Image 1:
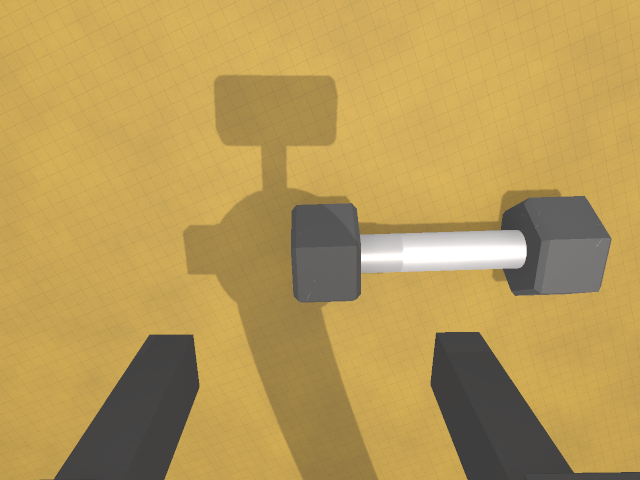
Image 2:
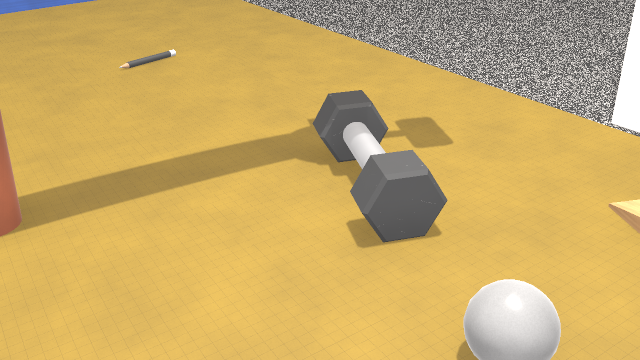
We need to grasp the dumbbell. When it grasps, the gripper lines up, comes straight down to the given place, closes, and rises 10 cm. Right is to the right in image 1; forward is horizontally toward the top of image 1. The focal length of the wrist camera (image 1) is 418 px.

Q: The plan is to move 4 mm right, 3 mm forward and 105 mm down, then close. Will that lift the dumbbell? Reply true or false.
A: false

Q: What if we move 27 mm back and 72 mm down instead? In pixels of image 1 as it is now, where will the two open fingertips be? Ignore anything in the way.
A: (240, 316) and (388, 315)

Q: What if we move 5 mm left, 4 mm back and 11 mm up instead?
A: (170, 393) and (424, 391)

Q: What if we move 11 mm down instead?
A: (205, 340) and (423, 338)

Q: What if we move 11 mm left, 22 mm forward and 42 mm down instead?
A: (192, 246) and (382, 245)

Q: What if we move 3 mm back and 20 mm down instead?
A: (212, 331) and (416, 329)

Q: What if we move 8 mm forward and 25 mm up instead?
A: (167, 393) and (461, 390)

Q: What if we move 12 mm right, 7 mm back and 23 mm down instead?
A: (246, 336) and (445, 334)
